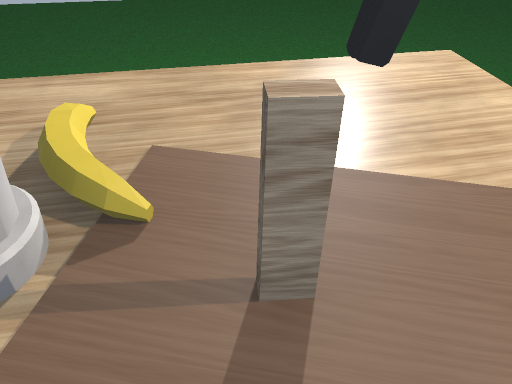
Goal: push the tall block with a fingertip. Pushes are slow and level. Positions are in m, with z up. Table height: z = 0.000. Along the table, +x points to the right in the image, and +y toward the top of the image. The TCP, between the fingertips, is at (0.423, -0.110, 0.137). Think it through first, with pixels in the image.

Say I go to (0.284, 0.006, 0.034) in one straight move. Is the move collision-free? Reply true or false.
Path of the gripper's tip: (364, 60) to (60, 154)
Height above the table: 0.137 m to 0.034 m
Nothing is in the way.
Answer: true
